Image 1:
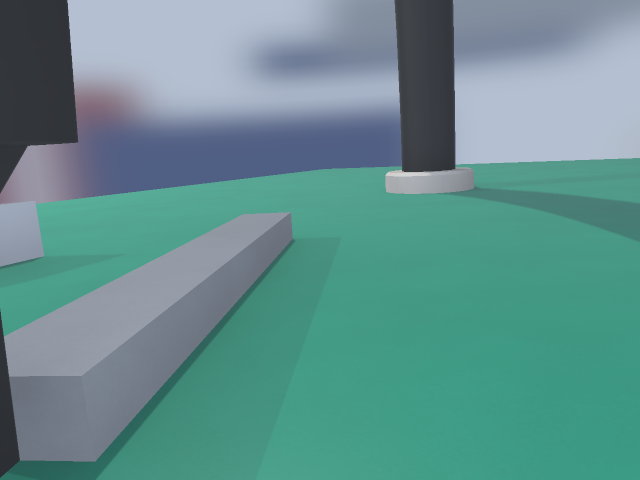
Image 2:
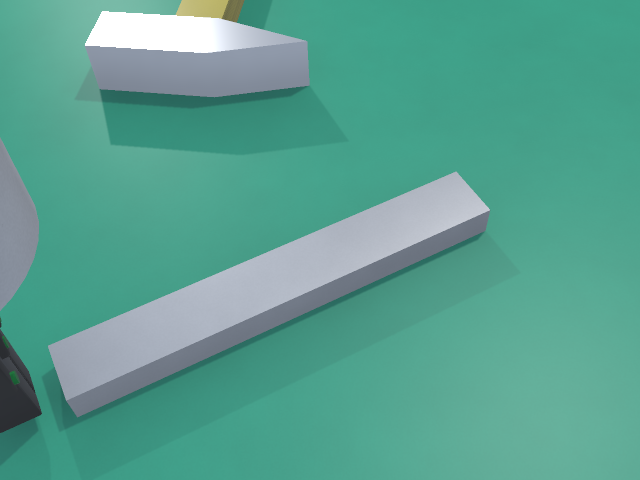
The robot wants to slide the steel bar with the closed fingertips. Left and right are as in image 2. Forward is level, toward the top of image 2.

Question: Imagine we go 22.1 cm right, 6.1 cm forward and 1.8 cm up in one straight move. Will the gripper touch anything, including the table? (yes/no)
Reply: yes
